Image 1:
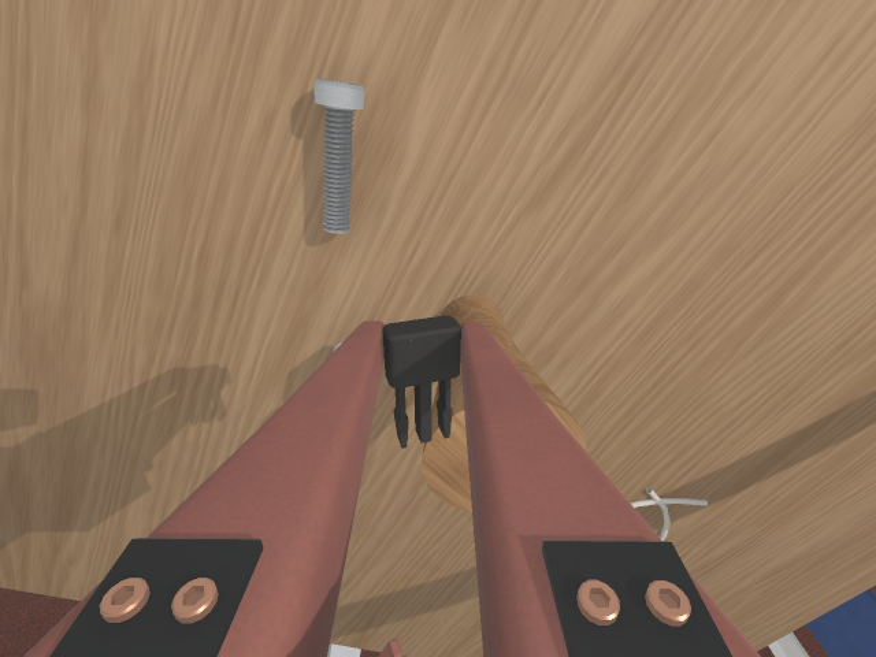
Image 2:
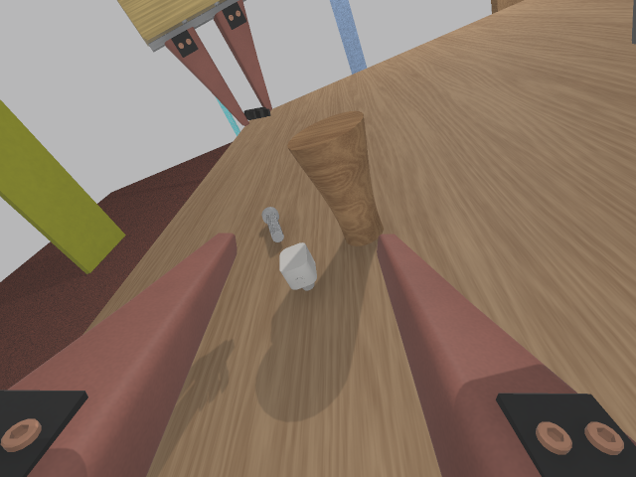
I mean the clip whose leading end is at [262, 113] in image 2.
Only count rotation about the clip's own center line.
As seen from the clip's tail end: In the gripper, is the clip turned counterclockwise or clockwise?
counterclockwise
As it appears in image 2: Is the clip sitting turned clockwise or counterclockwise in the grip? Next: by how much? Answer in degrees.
19 deg clockwise
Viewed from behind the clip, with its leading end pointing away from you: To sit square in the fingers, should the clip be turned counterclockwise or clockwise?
clockwise
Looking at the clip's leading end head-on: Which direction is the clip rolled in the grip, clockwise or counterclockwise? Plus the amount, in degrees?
19 deg clockwise
